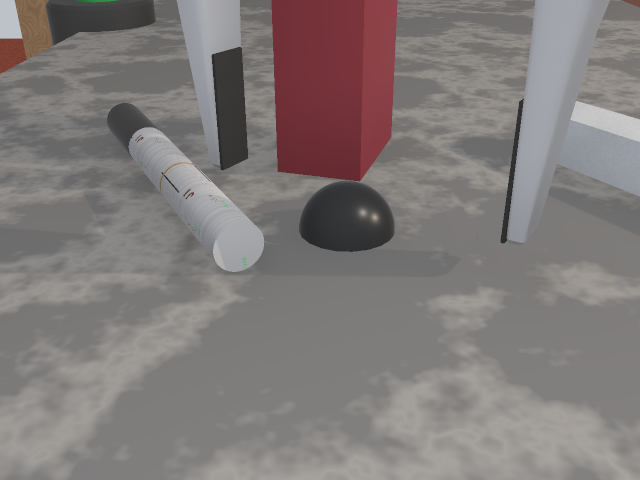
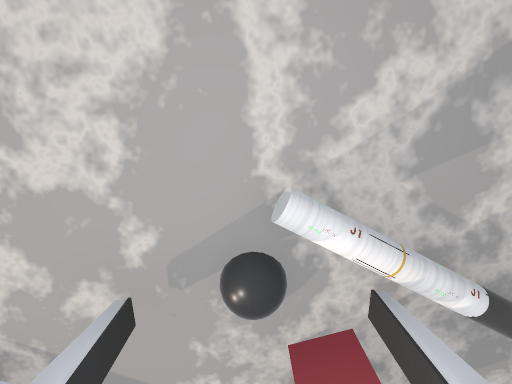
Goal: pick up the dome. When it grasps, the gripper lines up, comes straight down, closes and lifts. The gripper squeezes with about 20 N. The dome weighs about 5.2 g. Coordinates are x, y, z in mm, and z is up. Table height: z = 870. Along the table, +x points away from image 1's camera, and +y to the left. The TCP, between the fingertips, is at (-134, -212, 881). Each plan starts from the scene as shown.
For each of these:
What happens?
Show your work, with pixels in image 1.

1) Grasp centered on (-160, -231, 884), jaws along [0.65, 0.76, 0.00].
Open fingertips: (294, 177) and (599, 278)
Their height above the table: 14 mm
Way in: clear.
The fingers overlap it by 3 mm from their tips.
They meet a corner or a slope.
That's too steep for friction to hold.
Answer: It slips out of the fingers as they lift.

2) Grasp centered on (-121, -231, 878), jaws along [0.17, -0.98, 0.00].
Open fingertips: (261, 196) and (546, 175)
Their height above the table: 8 mm
Way in: clear.
The fingers overlap it by 7 mm from their tips.
They only catch its edge, so the first finger pushes it aside.
Answer: A finger catches its edge, and pushes it aside.
